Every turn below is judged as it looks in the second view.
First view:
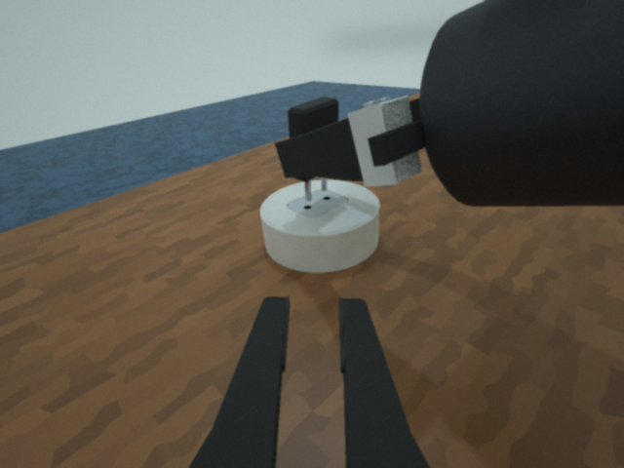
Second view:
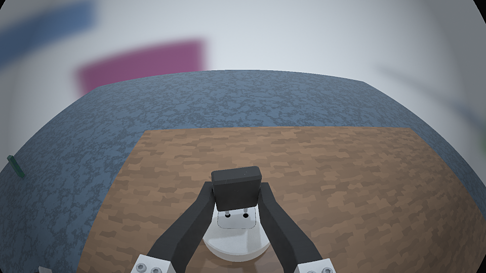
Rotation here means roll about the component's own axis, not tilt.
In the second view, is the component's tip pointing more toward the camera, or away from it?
away
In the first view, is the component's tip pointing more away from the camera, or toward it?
away
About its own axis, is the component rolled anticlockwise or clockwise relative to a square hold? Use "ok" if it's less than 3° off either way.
anticlockwise
